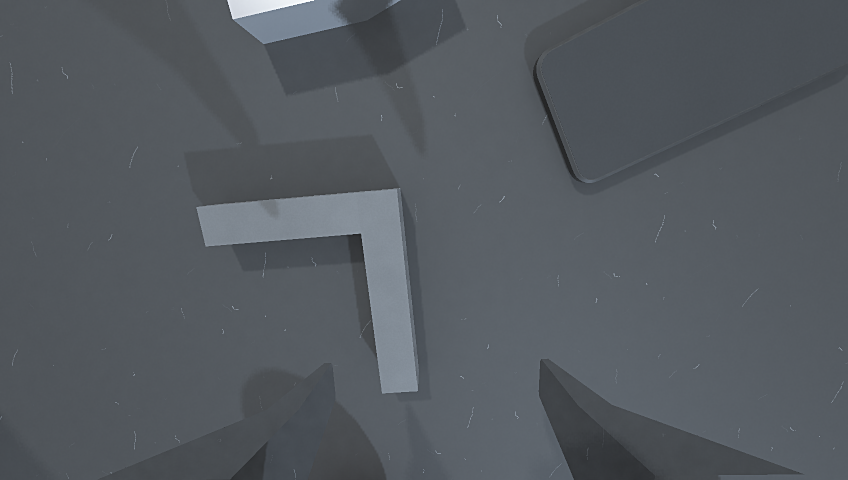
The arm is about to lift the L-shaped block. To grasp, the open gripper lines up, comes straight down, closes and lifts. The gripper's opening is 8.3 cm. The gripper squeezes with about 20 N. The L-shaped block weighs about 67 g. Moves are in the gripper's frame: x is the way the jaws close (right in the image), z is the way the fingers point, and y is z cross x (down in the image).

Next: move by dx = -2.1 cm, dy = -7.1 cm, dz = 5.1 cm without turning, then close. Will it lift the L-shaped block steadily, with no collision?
No

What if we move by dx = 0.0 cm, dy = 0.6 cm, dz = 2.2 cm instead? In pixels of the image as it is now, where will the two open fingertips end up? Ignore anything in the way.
(348, 361) and (522, 358)

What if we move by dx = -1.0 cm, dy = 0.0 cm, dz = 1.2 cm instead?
(320, 363) and (507, 360)
